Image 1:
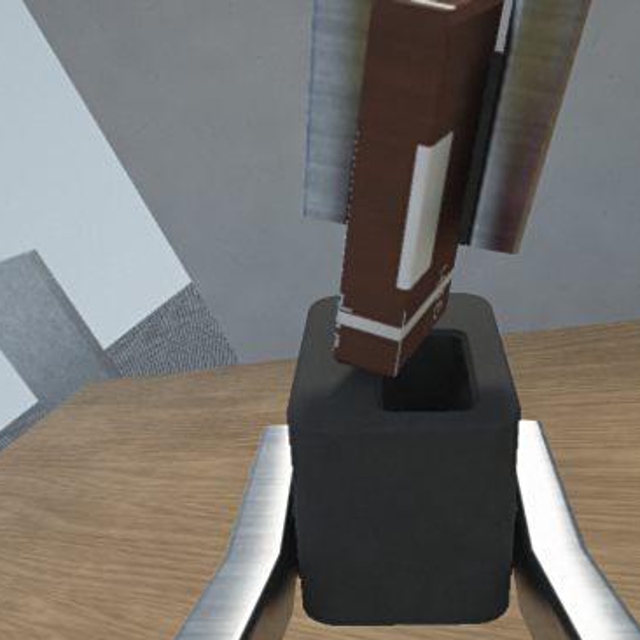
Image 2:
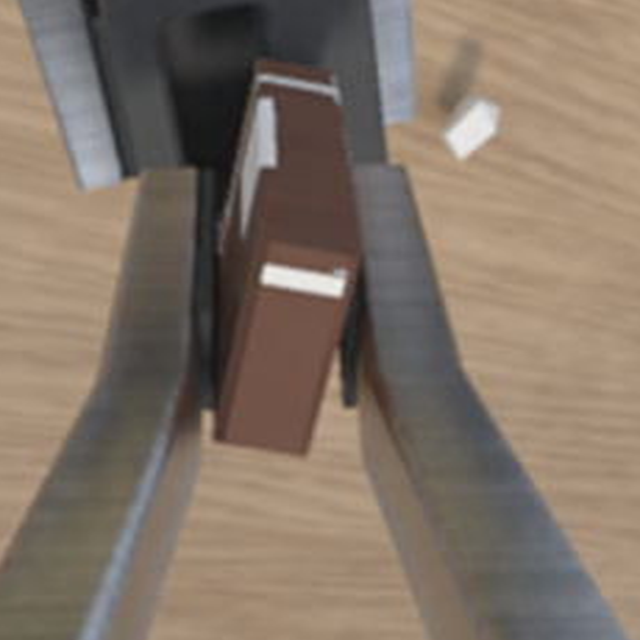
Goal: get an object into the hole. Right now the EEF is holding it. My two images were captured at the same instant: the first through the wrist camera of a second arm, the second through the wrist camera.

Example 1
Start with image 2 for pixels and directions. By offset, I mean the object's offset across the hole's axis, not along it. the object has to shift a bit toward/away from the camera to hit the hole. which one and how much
toward, 5 mm
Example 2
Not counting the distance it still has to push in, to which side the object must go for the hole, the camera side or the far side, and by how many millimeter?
To the camera side, 5 mm.
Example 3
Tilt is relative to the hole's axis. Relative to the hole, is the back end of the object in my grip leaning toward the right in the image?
No
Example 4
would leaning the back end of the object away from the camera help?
yes
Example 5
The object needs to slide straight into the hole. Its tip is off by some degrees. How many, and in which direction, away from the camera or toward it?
8 degrees, away from the camera.
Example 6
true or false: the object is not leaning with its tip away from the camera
false
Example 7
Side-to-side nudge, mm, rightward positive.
-3 mm
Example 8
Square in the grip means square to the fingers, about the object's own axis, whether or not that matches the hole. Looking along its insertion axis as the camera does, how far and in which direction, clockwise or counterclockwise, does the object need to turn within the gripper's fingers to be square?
It needs to turn 13° counterclockwise in the fingers.
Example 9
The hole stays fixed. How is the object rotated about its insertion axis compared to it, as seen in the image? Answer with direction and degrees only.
clockwise 21 degrees
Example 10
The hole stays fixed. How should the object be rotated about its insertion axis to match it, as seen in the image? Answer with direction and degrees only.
counterclockwise 21 degrees
